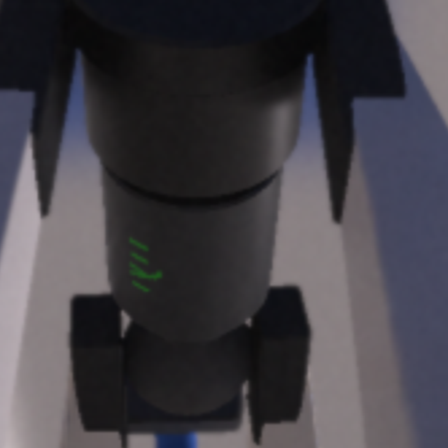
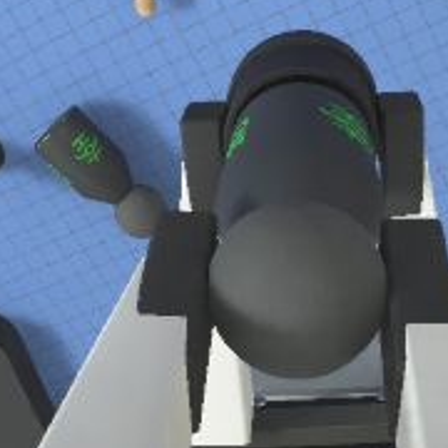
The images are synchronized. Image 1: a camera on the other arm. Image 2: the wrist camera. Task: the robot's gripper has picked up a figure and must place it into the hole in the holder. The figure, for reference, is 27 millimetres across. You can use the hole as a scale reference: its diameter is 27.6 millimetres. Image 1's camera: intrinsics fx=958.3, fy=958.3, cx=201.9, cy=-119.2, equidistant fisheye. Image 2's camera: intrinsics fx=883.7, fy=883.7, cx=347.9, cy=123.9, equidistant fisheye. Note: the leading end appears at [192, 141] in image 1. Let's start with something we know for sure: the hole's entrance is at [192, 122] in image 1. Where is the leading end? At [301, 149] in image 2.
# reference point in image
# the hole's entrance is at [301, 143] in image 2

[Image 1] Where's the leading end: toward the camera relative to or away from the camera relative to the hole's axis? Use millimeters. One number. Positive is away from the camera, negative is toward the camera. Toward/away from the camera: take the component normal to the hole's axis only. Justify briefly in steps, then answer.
Image 1: leading end at [192, 141], hole at [192, 122]
Image 2: leading end at [301, 149], hole at [301, 143]
Let g be the gap along the axis, d the offset away from image 1's camera, and s the offset to the right in image 1
s ≈ 0.0 mm
In image 1 it looks 2.9 mm out along the axis: 0.74 g - 0.67 d = 2.9
In image 2 it looks 1.3 mm out along the axis: 0.34 g - 0.94 d + 0.08 s = 1.3
Solving: g = 4.0 mm, d = 0.1 mm
So: 0.1
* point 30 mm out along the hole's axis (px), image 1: [189, 256]
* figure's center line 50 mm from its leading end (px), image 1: [188, 338]
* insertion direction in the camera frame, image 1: [0.02, -0.88, -0.47]
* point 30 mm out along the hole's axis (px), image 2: [299, 204]
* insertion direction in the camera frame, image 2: [-0.04, -0.32, 0.95]
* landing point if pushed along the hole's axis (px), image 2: [301, 143]
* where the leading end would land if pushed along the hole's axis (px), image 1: [192, 122]
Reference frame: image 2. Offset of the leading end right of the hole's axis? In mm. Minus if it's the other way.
0.0
